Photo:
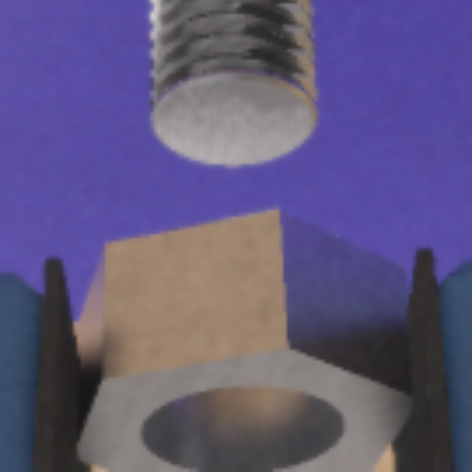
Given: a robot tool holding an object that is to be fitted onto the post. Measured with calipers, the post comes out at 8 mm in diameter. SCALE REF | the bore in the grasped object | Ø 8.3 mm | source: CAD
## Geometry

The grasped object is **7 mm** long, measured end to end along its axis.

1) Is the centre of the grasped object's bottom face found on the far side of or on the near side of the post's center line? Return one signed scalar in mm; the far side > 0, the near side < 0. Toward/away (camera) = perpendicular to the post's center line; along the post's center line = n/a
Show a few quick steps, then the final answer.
Leading end at (237, 295), post at (234, 124)
Gap along the axis ≈ 9.3 mm
Pushed straight on, it lands at (234, 122)
Its miss has a component of 1.5 px to the near side
Scale that way ≈ 11.86 px/mm
Offset = 1.5 / 11.86 = 0.1 mm
=> -0.1
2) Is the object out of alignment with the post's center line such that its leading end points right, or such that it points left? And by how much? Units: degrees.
Left, 1°
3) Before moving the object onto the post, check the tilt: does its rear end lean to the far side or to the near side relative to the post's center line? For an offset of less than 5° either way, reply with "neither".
neither
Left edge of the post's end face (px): (151, 125)
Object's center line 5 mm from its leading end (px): (241, 395)
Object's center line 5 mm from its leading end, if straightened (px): (239, 397)
